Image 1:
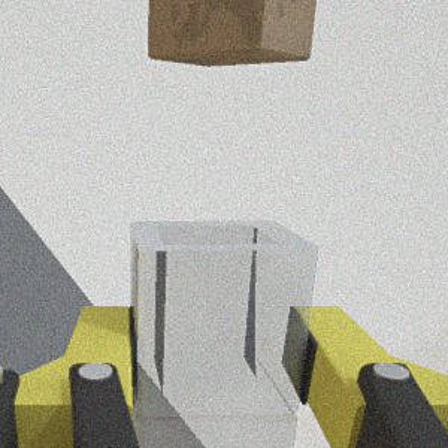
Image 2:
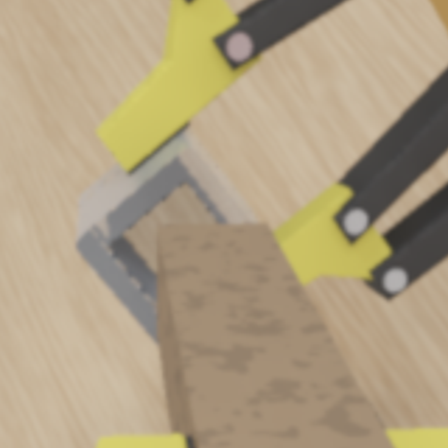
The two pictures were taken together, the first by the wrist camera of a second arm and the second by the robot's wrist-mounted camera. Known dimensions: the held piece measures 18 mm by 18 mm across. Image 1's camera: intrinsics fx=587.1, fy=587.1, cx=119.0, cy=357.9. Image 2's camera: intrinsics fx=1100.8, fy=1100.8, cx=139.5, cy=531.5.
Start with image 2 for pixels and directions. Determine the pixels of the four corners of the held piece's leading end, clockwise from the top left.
x=158, y=227, x=263, y=225, x=259, y=326, x=159, y=328

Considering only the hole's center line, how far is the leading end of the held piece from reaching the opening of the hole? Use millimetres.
27 mm

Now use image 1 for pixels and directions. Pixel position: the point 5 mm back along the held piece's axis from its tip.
x=232, y=22

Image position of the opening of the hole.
x=214, y=233

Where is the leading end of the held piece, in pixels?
x=230, y=60

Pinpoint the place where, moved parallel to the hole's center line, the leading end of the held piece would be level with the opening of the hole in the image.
x=219, y=238

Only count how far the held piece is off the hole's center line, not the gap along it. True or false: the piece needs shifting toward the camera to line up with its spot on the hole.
False

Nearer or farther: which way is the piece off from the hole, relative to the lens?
Nearer

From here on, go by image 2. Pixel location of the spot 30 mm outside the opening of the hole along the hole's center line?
x=189, y=301

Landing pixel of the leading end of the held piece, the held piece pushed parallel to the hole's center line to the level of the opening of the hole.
x=197, y=237

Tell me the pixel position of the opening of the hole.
x=177, y=254

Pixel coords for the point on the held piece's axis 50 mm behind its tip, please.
x=245, y=389

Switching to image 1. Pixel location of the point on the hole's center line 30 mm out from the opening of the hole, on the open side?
x=225, y=40

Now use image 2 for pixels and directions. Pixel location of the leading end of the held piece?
x=210, y=278

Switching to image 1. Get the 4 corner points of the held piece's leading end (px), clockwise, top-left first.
x=152, y=59, x=258, y=52, x=306, y=61, x=208, y=66

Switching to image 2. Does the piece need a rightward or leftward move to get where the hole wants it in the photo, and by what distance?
Leftward, 4 mm

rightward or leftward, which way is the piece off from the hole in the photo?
rightward
